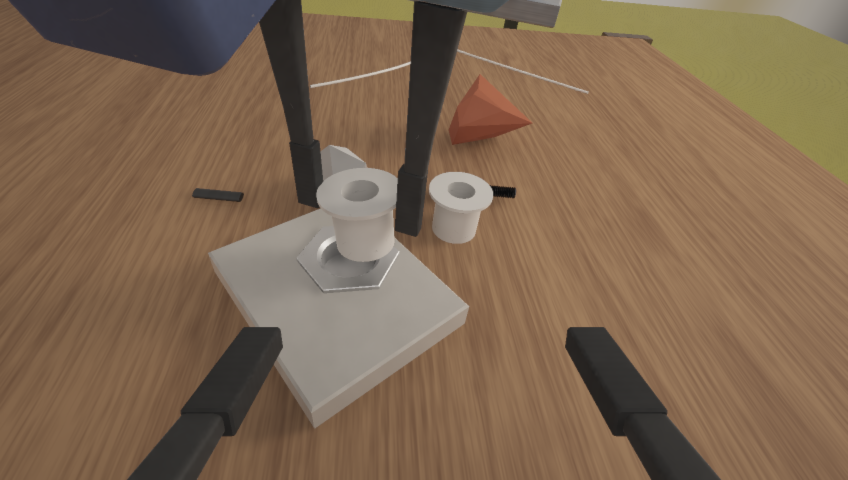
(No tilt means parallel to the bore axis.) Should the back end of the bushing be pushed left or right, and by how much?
Right, 5°
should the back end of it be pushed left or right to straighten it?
right
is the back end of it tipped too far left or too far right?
left
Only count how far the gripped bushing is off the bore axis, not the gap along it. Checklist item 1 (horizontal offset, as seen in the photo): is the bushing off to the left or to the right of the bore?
Right
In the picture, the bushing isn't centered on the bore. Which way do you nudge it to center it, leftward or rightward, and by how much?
Leftward, 8 mm
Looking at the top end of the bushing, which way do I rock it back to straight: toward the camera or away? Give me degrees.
Toward the camera, 2°
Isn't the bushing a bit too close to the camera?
Yes
